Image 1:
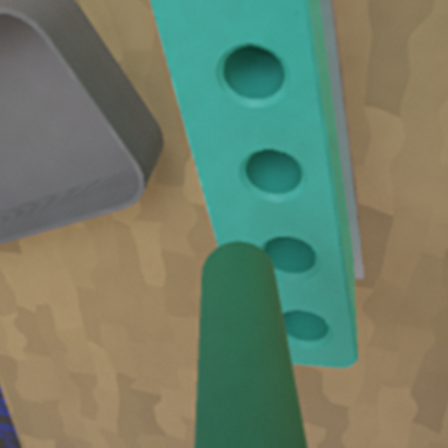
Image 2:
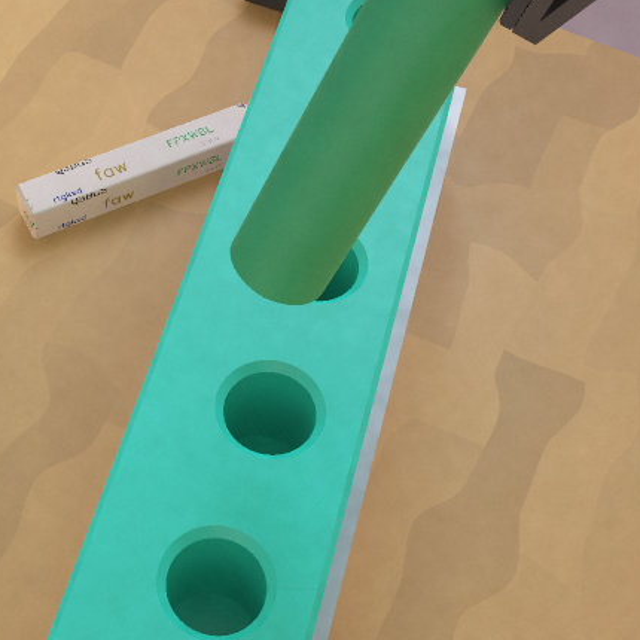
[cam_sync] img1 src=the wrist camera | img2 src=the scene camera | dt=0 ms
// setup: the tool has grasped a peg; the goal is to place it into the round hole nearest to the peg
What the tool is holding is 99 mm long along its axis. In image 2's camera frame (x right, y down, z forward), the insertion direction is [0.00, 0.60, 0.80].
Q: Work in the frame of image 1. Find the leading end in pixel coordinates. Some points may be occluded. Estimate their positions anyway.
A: (237, 272)
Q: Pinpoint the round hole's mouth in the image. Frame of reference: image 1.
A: (272, 176)
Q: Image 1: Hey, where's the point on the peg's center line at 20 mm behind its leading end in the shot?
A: (242, 337)
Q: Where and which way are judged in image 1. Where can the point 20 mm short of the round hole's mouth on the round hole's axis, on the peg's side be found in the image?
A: (265, 226)
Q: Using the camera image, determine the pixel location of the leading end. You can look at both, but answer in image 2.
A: (275, 269)
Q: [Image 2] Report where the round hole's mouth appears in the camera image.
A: (270, 408)
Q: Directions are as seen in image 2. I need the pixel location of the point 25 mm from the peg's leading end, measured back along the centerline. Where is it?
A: (336, 167)
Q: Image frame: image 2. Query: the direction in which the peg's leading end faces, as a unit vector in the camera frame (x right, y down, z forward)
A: [-0.32, 0.69, 0.65]
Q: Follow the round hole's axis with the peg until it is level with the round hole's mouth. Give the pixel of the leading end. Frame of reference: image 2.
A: (259, 380)
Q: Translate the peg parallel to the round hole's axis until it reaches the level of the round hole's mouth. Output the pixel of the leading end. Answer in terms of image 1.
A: (258, 163)
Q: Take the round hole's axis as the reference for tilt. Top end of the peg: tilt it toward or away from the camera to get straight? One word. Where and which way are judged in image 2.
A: toward
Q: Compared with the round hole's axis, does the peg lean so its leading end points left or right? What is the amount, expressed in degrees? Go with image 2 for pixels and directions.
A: 17° left
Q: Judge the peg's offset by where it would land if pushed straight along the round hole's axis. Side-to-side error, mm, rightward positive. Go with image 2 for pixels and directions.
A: -2.9 mm
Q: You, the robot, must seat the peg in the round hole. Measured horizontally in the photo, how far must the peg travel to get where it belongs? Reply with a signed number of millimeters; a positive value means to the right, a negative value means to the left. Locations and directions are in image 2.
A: +2.9 mm
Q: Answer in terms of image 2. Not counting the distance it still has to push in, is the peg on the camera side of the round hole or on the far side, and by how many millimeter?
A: On the far side, 5.6 mm.
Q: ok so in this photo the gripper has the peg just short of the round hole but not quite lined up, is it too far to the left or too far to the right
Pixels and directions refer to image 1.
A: too far to the left
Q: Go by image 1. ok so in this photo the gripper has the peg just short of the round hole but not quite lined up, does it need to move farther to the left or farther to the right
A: farther to the right
